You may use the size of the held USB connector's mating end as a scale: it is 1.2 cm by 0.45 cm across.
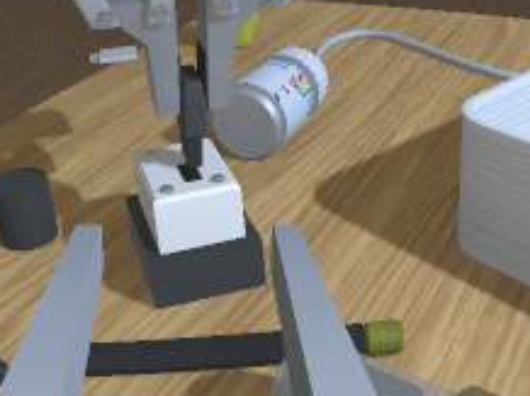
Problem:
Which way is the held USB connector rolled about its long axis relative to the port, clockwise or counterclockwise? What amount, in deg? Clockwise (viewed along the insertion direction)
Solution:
Can't tell exactly from this view: somewhere between 27° clockwise and 3° counterclockwise. A closer look or another angle would help.
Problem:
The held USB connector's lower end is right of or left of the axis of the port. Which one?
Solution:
right
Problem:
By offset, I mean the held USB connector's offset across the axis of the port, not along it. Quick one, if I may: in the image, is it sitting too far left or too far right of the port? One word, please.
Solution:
right
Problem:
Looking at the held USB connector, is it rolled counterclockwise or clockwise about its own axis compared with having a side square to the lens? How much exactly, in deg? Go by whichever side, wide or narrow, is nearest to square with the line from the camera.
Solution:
Hard to tell from this view: somewhere between 2° clockwise and 29° counterclockwise. A closer look or another angle would help.
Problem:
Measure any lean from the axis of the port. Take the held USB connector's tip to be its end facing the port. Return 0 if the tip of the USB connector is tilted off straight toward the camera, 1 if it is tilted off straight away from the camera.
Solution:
1
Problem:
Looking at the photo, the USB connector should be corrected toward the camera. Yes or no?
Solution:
Yes
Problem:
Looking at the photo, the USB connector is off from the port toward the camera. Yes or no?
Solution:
No
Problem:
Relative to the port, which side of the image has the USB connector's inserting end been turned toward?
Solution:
Left
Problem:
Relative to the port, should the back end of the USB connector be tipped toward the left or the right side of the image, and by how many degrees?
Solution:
Toward the left side, 4 degrees
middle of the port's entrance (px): [189, 172]
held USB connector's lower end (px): [191, 157]
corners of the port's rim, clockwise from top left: [176, 165], [192, 162], [202, 179], [185, 182]
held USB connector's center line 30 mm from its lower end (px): [188, 74]
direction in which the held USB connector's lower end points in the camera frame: [0.04, 0.85, 0.53]
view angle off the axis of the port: 64°
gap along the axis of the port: 2.0 mm
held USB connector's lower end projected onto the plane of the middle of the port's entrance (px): [192, 163]
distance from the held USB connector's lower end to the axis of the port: 6.1 mm
